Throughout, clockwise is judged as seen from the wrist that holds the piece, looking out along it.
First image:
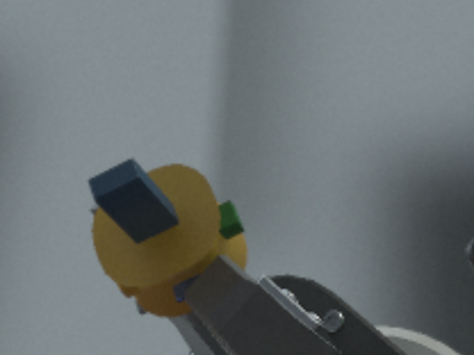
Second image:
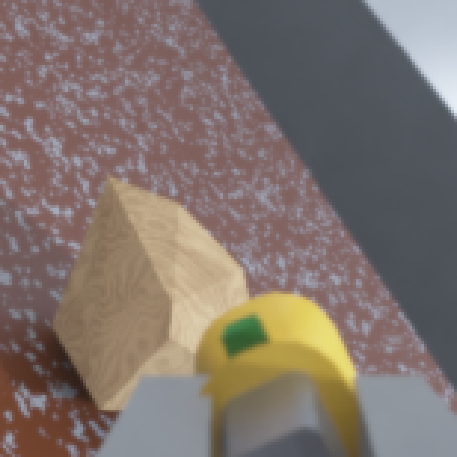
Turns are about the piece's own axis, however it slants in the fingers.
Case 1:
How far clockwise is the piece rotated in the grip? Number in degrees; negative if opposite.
-25
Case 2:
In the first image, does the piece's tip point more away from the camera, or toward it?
Toward
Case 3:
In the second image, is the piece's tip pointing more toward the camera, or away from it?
Away
